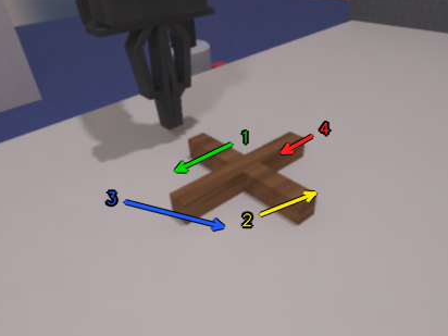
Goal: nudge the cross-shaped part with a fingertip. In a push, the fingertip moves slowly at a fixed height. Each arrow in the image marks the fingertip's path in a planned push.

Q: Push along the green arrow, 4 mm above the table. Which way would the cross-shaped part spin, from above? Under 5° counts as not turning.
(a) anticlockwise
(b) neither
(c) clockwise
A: a
